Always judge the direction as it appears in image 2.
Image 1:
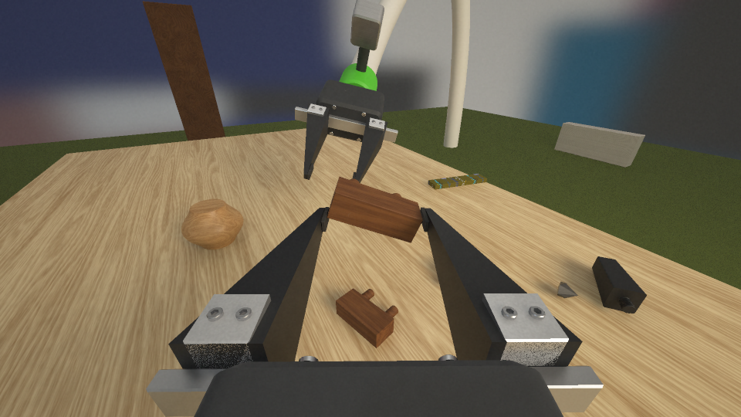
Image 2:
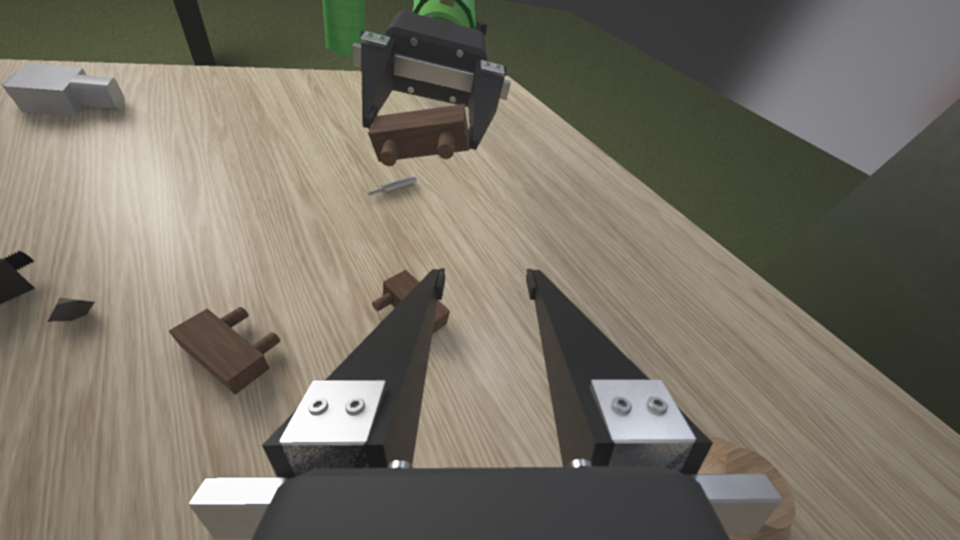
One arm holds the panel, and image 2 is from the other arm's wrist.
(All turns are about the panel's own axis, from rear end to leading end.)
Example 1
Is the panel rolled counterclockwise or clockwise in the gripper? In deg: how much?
Counterclockwise, 20°
